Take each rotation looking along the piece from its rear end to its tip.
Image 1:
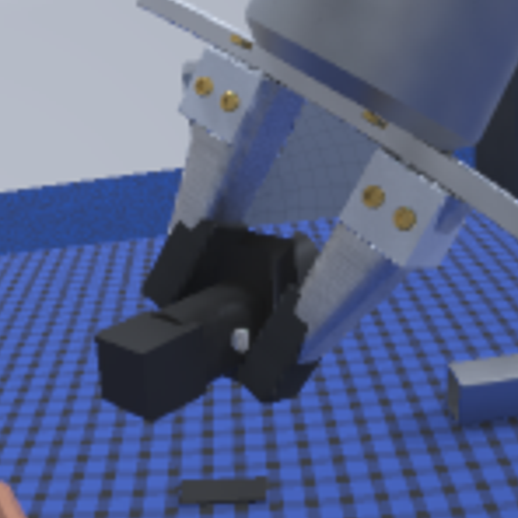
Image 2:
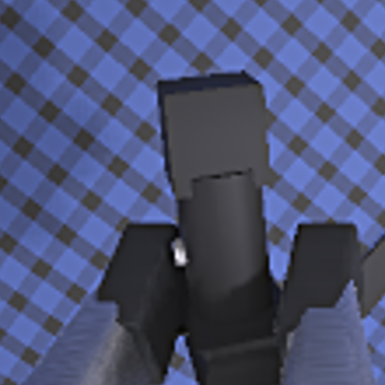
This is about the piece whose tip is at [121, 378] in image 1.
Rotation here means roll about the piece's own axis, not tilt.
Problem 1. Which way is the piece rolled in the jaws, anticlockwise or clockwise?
Clockwise
